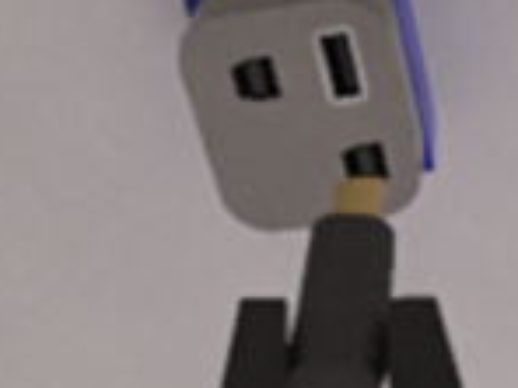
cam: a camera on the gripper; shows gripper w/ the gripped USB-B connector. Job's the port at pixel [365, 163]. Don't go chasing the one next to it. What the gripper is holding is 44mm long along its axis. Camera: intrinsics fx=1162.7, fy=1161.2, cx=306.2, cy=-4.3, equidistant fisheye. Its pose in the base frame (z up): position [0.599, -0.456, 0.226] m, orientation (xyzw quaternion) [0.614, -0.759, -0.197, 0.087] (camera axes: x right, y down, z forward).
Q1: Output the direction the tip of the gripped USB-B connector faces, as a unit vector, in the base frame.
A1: [0.01, 0.00, -1.00]
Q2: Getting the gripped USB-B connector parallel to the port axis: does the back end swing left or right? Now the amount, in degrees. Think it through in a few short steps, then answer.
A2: Tip at (358, 198)
30 mm back along its center line: (342, 322)
If it were straight, that would be at (342, 320)
The difference has a component of 0.0 px right
At about 7.42 px/mm, that's 0.0 / 7.42 = 0.0 mm
Its back end leans asin(0.0 / 30) = 0° that way
Answer: 0 degrees
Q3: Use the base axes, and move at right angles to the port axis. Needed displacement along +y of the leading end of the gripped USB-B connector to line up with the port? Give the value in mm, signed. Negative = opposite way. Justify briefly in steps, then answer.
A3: Move right ≈ 0.3 mm, along [-0.31, -0.95, 0.00]
Move farther from the camera ≈ 9.4 mm, along [-0.95, 0.31, 0.00]
y: 0.3 × -0.95 + 9.4 × 0.31 = 2.6 mm
Answer: 2.6
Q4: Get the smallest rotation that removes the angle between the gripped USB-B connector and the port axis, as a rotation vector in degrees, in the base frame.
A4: [0, 0, 0]
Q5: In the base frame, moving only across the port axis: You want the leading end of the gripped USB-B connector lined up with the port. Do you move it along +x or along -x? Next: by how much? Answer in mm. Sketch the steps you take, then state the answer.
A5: Move right ≈ 0.3 mm, along [-0.31, -0.95, 0.00]
Move farther from the camera ≈ 9.4 mm, along [-0.95, 0.31, 0.00]
x: 0.3 × -0.31 + 9.4 × -0.95 = -9.0 mm
Answer: -x, 9.0 mm
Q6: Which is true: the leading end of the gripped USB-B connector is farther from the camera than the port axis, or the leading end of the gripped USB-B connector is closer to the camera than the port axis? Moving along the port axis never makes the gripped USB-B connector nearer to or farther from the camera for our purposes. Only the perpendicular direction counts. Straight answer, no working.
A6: Closer
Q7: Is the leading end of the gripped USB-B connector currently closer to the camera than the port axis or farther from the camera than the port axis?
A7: Closer
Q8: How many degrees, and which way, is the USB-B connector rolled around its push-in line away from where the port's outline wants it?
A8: 13° clockwise.
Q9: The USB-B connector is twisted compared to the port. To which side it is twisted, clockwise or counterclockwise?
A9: Clockwise
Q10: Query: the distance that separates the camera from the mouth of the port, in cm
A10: 20.8 cm
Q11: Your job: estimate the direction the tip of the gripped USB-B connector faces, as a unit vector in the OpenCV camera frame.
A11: [0.11, -0.41, 0.90]
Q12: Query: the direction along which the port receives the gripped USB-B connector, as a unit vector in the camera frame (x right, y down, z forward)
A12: [0.11, -0.41, 0.91]
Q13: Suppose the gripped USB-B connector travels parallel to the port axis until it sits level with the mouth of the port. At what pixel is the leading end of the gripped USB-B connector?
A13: (369, 118)
